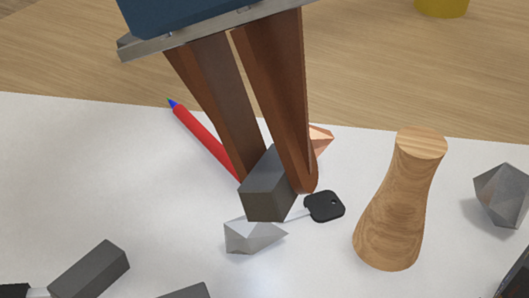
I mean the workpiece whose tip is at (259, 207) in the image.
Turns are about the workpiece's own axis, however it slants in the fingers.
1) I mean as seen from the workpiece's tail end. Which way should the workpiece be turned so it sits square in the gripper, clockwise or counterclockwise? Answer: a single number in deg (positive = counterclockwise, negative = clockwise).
-6
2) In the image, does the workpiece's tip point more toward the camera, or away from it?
Toward
